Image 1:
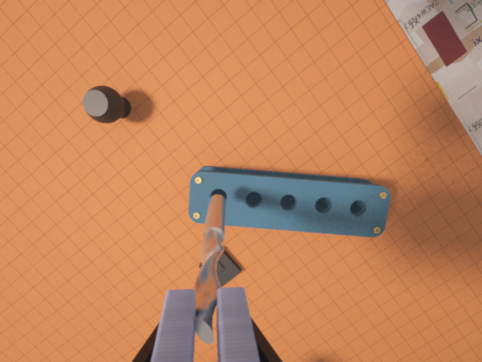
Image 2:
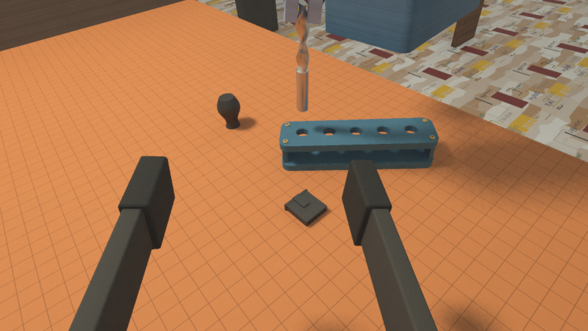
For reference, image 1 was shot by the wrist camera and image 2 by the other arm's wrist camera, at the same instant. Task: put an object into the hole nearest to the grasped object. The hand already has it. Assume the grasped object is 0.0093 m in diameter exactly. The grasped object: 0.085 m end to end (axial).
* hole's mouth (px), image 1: [218, 197]
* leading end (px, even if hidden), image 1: [217, 201]
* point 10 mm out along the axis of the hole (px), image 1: [217, 201]
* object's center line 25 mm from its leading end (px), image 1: [215, 223]
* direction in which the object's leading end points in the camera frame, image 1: [-0.04, -0.33, 0.94]
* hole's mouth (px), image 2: [302, 131]
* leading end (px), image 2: [302, 108]
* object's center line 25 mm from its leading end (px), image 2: [302, 83]
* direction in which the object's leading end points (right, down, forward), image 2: [0.01, 0.64, 0.77]
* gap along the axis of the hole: 20.6 mm
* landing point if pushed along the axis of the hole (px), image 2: [303, 129]
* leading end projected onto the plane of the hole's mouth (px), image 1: [220, 193]

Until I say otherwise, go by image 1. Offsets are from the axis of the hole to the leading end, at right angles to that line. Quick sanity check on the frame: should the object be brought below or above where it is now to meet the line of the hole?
Below

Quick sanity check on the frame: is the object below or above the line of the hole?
Above

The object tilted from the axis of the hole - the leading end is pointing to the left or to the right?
left

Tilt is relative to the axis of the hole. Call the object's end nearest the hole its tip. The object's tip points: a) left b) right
a

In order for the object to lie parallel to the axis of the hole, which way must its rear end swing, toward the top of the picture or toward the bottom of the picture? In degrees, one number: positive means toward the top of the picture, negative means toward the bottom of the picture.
9

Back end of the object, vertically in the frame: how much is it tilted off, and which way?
9°, down
